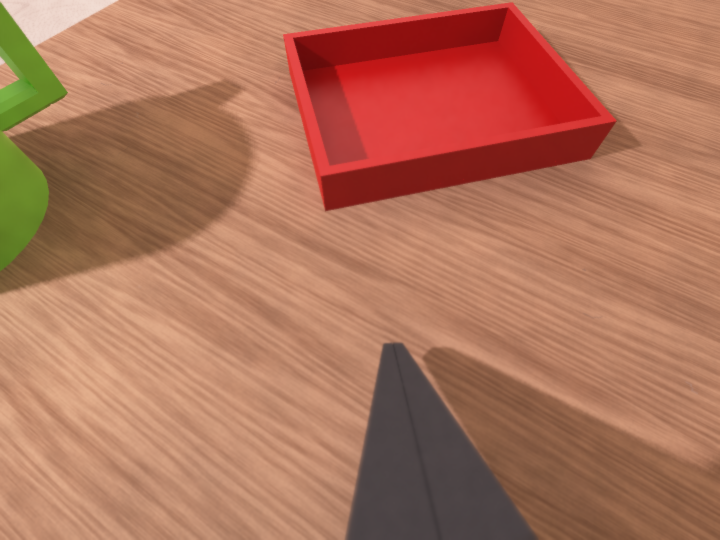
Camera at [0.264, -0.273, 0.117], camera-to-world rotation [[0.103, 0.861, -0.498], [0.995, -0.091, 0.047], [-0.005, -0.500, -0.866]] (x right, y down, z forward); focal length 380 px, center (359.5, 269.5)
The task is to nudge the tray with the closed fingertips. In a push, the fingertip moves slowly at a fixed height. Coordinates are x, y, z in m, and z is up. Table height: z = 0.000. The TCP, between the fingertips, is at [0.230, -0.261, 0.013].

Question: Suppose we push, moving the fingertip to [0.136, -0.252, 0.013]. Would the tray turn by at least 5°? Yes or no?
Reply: Yes

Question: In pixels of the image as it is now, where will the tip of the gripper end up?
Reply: [380, 122]

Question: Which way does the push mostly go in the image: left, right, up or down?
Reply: up

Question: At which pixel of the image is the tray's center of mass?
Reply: [428, 101]
